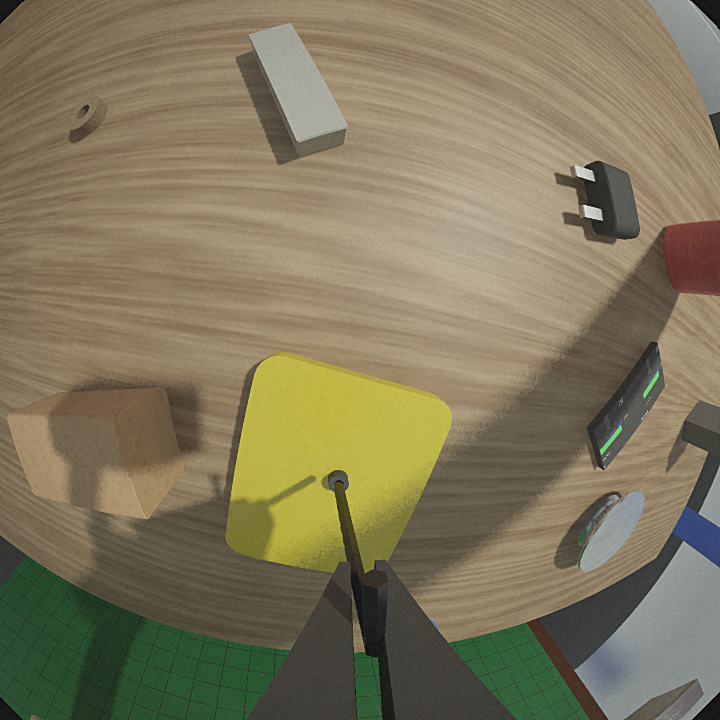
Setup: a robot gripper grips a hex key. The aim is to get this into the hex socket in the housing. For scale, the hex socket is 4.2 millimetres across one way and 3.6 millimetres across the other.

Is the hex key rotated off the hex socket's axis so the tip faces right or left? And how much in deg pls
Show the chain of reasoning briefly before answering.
Tip at (338, 486)
50 mm back along its center line: (363, 600)
If it were straight, that would be at (354, 605)
The difference has a component of 9.4 px right
At about 4.72 px/mm, that's 9.4 / 4.72 = 2.0 mm
Its tail end leans asin(2.0 / 50) = 2° that way, so its tip points left
Final answer: left, 2 degrees
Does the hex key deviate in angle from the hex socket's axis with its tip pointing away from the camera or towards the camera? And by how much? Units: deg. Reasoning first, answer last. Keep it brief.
Tip at (338, 486)
50 mm back along its center line: (363, 600)
If it were straight, that would be at (354, 605)
The difference has a component of 3.3 px towards the camera
At about 2.4 px/mm, that's 3.3 / 2.4 = 1.4 mm
Its tail end leans asin(1.4 / 50) = 2° that way, so its tip points away from the camera
Final answer: away, 2 degrees
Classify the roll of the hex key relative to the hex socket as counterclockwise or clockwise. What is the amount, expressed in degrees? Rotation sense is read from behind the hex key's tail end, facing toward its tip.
Can't tell exactly from this view: probably between 0 degrees and 28 degrees counterclockwise. A closer look or another angle would help.
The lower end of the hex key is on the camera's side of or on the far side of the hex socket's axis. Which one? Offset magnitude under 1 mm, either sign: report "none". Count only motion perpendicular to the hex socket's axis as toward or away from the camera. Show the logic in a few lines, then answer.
Tip at (338, 486), hex socket at (338, 484)
Gap along the axis ≈ 11.1 mm
Pushed straight in, it lands at (336, 470)
Its miss has a component of 14.4 px towards the camera
Scale that way ≈ 2.17 px/mm
Offset = 14.4 / 2.17 = 6.6 mm
Final answer: camera's side
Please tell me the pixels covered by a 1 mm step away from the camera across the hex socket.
2.1
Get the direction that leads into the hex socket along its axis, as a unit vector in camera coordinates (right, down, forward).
[-0.12, -0.17, 0.98]
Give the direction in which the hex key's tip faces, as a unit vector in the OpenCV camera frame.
[-0.15, -0.14, 0.98]
